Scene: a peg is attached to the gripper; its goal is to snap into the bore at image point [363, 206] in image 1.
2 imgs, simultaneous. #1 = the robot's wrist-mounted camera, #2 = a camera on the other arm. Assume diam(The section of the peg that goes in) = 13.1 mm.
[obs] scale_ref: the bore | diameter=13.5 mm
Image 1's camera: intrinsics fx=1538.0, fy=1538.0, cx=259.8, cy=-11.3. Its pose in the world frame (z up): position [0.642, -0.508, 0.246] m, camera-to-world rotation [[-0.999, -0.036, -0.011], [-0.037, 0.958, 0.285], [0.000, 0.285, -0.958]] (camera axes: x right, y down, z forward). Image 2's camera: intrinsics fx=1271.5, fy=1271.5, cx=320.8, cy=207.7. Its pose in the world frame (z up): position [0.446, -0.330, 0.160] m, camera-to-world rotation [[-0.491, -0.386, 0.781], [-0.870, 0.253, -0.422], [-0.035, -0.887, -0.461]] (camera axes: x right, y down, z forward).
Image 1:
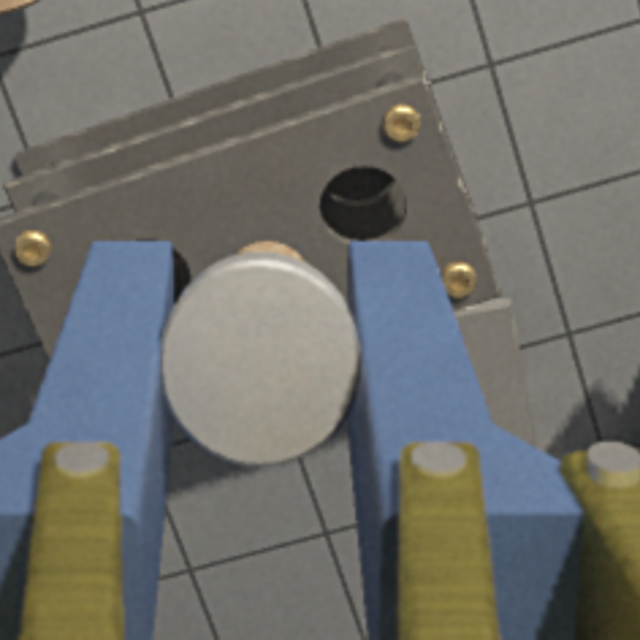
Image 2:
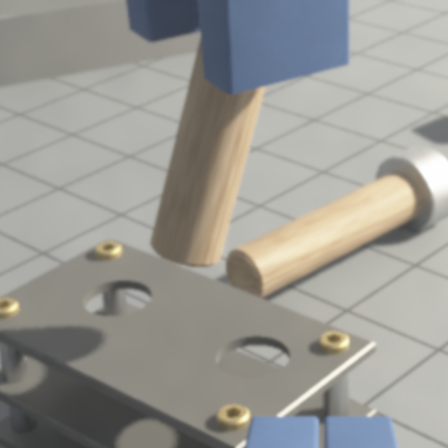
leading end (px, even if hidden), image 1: (266, 286)
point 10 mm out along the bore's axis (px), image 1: (367, 235)
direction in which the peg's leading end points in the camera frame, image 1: [0.02, 0.07, 1.00]
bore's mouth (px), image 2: (253, 356)
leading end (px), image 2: (183, 255)
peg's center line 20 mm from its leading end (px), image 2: (210, 152)
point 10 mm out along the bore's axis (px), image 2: (249, 309)
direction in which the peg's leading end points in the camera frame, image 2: [-0.26, 0.93, 0.26]
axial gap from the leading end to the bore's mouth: 16.0 mm
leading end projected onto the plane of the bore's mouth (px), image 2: (191, 328)
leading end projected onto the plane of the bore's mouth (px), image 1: (266, 237)
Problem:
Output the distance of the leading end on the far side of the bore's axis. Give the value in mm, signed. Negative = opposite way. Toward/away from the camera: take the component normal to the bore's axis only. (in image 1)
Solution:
4.0
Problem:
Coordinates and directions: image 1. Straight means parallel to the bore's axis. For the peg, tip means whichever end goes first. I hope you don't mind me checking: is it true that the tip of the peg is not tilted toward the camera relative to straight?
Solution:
Yes
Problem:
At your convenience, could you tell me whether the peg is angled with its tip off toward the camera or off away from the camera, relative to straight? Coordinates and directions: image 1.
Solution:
Away
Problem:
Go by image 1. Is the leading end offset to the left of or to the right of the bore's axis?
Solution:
left
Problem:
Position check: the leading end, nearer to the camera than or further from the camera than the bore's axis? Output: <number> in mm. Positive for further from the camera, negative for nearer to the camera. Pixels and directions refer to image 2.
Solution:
11.2
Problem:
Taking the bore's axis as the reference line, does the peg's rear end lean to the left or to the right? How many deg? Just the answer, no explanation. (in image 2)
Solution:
18° right
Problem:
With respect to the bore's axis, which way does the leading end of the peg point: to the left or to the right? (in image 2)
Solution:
left
